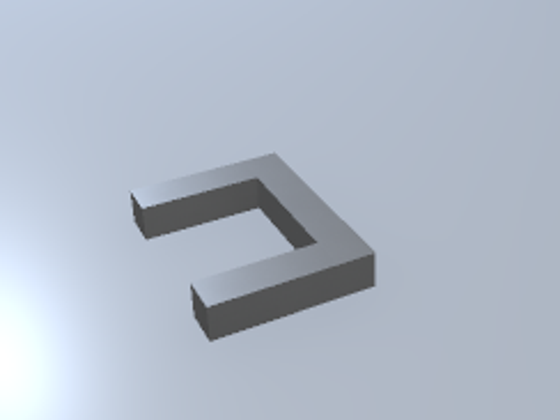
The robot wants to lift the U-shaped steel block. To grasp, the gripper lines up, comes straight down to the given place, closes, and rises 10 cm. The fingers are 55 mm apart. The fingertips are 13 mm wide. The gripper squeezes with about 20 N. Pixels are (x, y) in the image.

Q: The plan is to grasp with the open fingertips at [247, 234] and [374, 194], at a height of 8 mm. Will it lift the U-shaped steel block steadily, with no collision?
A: Yes
